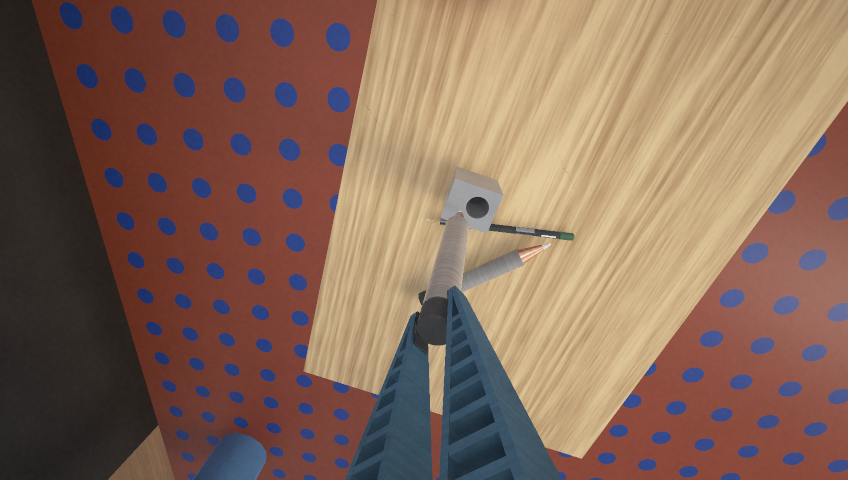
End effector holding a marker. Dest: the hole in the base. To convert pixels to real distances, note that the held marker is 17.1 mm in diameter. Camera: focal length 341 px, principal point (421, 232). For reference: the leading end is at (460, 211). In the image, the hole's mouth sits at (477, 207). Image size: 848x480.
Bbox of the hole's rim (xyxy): [466, 196, 489, 218]
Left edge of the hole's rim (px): (466, 208)
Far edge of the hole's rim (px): (477, 218)
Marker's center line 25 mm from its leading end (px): (457, 224)
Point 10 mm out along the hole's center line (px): (477, 211)
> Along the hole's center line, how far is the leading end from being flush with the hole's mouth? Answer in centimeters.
Can't tell exactly at this size: about 0 to 1.4 cm. A closer look would settle it.
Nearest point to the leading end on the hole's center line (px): (477, 208)
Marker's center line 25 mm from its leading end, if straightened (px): (460, 222)
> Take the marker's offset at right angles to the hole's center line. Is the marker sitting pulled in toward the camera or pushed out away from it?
Pushed out away from the camera, 2 mm.
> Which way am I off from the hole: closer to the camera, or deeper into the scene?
Deeper into the scene.
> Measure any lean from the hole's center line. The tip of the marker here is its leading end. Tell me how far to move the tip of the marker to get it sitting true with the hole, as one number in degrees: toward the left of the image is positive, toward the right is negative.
4.2°
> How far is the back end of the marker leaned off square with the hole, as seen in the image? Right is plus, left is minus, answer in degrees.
-4.2°
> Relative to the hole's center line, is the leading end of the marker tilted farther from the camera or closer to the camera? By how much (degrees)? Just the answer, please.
3.5° closer
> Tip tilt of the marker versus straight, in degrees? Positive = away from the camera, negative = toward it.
-3.5°
